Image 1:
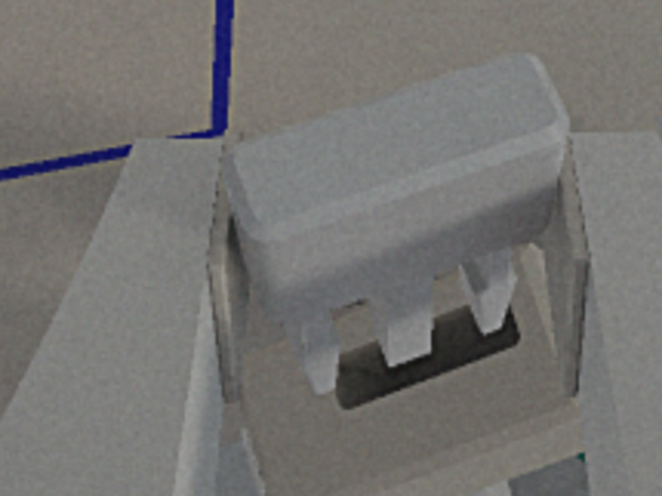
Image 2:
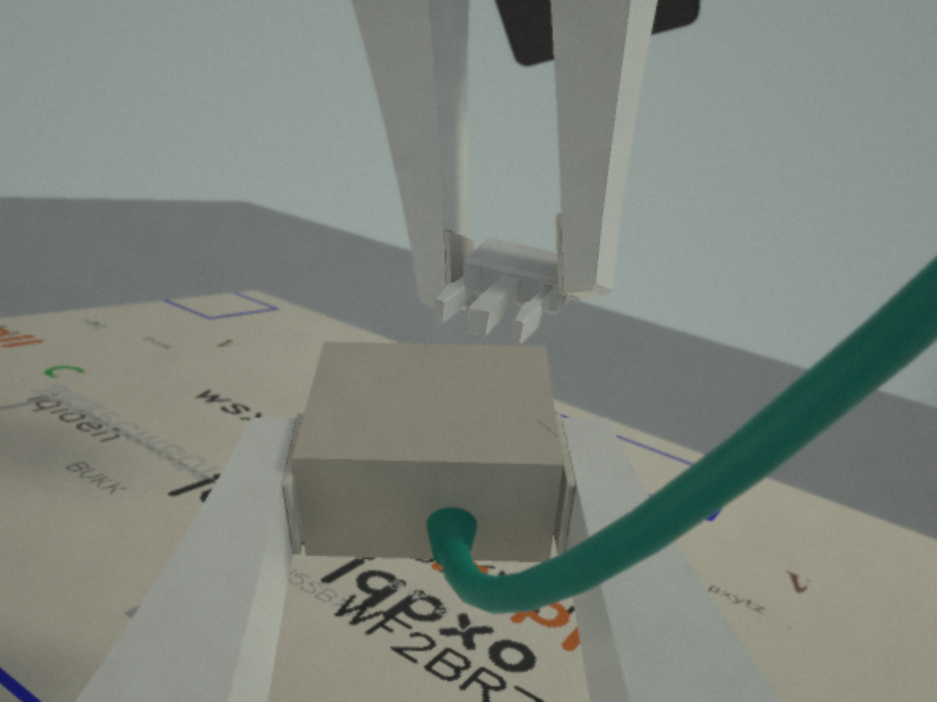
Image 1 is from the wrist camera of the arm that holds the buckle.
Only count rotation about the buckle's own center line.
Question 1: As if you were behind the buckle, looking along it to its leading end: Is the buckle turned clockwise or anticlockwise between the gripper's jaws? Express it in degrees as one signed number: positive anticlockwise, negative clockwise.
20
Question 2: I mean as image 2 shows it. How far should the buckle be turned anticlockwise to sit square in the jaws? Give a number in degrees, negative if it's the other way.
20
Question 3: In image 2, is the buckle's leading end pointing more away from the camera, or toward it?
toward
